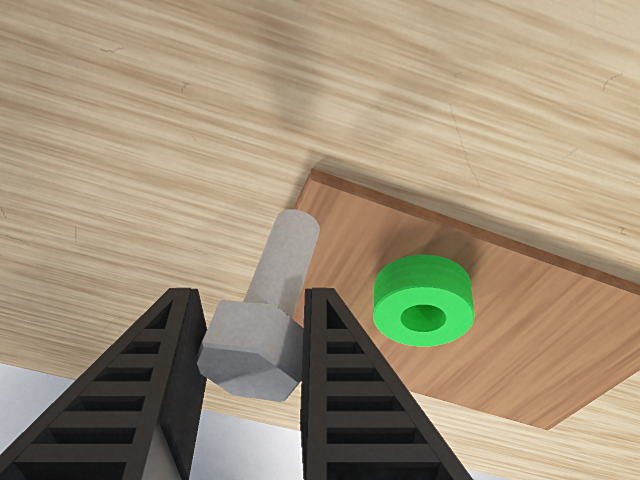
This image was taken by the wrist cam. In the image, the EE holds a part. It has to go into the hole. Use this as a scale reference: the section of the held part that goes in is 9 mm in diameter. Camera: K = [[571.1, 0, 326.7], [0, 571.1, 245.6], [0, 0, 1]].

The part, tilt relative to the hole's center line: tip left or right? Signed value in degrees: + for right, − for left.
8
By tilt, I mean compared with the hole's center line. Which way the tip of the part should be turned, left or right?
It should be turned to the left.
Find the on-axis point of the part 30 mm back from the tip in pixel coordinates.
(250, 358)
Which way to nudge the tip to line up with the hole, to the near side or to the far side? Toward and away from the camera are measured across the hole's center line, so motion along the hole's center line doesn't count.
far side
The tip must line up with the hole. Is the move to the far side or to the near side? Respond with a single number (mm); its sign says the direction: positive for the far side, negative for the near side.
28.3
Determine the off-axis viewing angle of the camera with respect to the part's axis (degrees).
50°
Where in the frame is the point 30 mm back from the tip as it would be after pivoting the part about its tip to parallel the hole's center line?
(274, 354)
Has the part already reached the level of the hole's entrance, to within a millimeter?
yes
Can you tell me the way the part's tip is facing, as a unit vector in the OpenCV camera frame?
[0.22, -0.74, 0.63]
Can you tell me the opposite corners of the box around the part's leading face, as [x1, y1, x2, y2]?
[275, 209, 319, 241]
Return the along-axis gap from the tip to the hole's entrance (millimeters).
0.8 mm
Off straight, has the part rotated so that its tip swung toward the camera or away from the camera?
Toward the camera
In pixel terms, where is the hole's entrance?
(423, 318)
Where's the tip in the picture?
(297, 225)
